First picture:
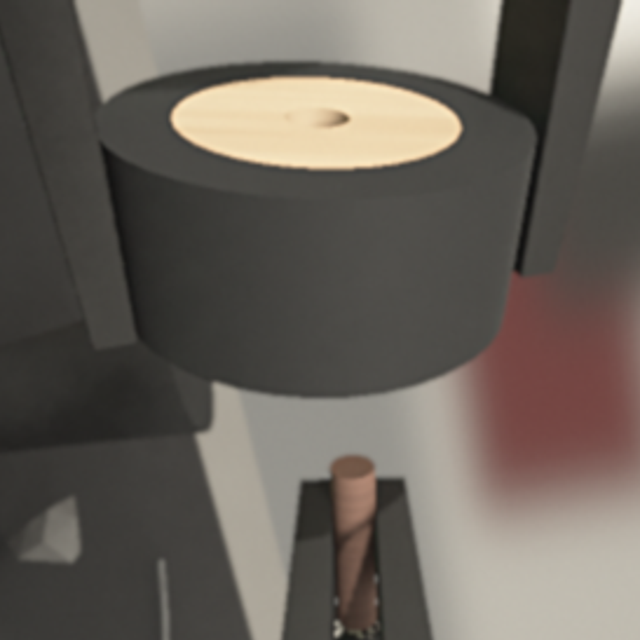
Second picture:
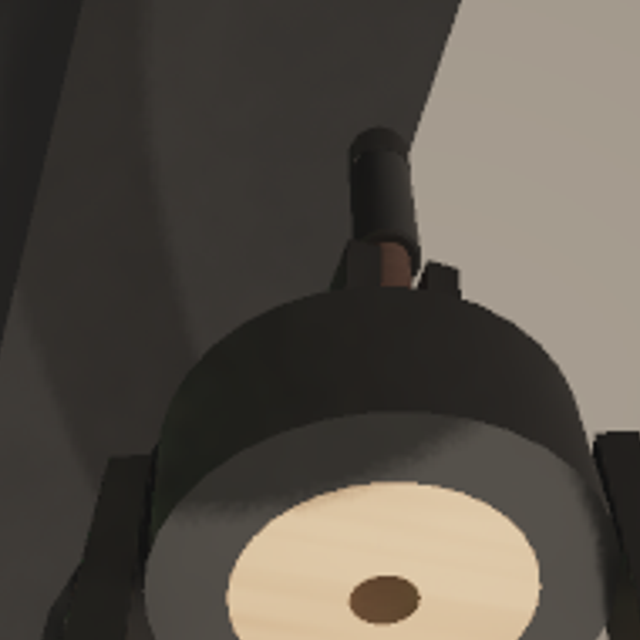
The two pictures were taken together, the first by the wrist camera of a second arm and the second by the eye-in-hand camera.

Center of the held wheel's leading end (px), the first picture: (315, 298)
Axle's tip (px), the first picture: (352, 466)
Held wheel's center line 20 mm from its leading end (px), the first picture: (317, 135)
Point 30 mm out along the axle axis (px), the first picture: (347, 269)
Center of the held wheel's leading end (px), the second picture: (371, 464)
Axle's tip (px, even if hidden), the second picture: (395, 363)
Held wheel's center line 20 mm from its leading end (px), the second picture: (383, 587)
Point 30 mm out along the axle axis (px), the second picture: (406, 494)
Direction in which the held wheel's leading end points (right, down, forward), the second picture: [-0.06, -0.69, 0.72]
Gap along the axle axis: 26 mm
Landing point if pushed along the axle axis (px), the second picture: (366, 354)
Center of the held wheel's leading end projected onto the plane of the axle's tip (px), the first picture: (324, 466)
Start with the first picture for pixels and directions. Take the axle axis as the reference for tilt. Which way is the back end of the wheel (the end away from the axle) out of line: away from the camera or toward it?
Toward it
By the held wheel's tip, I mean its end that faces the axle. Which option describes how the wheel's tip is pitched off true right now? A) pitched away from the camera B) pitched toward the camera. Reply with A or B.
A
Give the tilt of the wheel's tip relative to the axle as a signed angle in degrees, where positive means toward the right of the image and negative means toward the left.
-4°
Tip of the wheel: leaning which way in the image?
Left
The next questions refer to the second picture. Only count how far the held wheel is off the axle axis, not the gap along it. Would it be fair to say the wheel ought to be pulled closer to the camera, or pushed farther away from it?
pushed
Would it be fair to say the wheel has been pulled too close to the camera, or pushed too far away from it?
pulled
